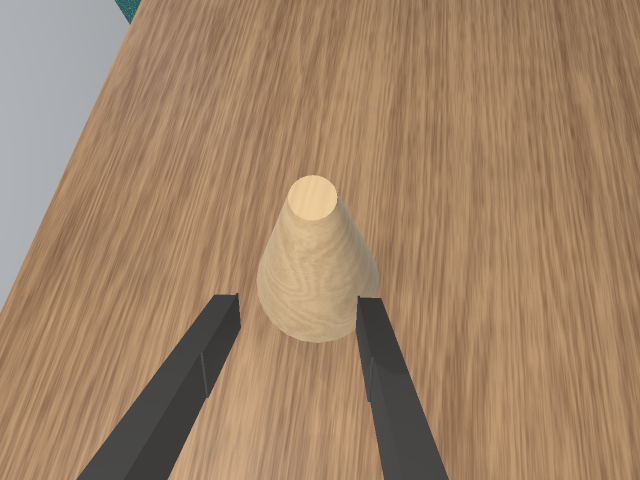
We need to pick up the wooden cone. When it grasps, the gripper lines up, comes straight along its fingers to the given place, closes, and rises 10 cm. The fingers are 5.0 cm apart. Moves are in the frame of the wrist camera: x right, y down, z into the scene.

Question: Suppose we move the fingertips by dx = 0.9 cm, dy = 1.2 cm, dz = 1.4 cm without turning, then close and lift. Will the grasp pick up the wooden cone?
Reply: No.
